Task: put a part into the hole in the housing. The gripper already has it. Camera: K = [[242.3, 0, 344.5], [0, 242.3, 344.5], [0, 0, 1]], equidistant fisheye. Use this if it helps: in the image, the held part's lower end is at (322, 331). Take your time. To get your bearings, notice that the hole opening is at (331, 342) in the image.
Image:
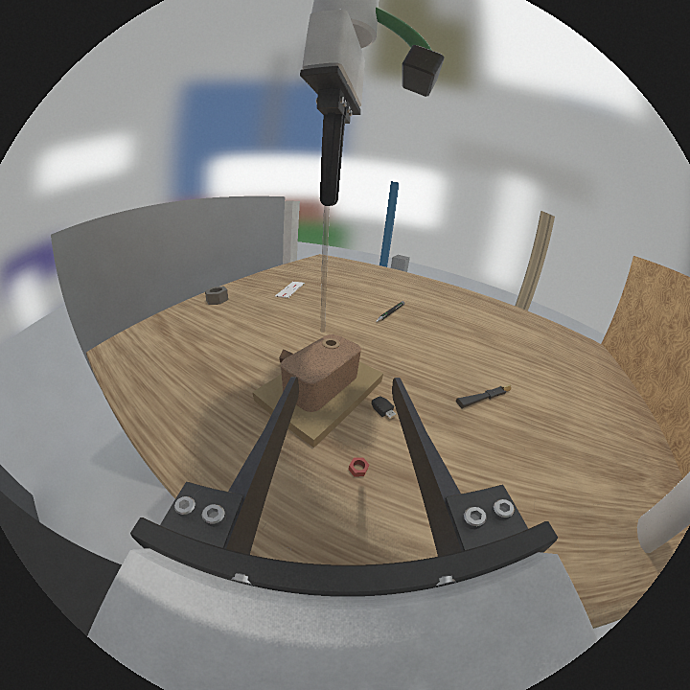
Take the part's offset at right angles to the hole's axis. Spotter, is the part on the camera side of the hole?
No
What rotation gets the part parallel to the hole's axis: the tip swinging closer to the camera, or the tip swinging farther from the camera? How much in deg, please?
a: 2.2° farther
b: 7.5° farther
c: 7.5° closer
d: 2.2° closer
d
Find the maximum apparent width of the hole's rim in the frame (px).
11
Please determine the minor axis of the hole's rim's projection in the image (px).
6
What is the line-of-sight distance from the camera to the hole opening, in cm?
22.4 cm
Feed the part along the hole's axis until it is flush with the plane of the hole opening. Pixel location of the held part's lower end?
(322, 337)
